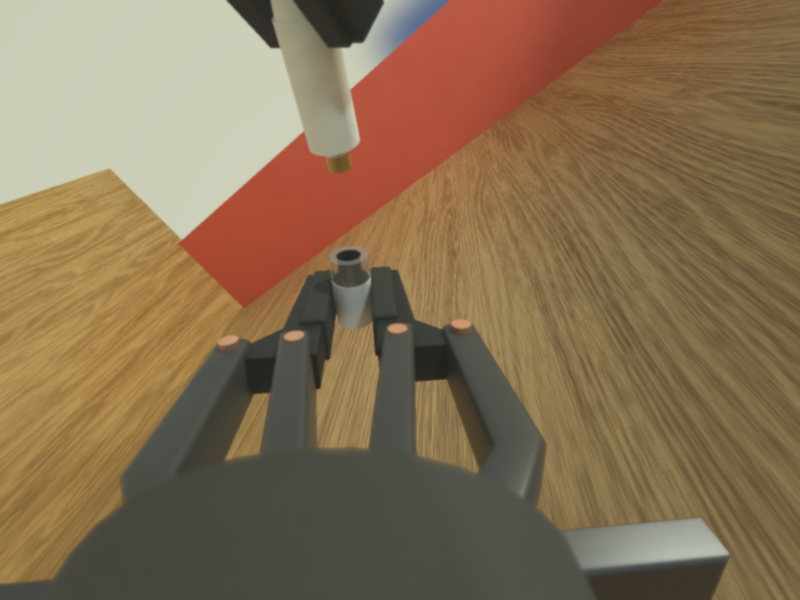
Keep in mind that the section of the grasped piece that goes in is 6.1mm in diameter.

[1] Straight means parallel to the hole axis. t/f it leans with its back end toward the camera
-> true
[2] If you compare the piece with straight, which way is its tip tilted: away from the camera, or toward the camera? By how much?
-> Away from the camera, 10 degrees
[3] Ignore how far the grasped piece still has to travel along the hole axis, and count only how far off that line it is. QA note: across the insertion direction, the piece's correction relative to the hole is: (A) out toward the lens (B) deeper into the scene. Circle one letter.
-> B
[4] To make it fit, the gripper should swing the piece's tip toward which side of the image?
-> Left
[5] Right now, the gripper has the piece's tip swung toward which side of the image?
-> Right
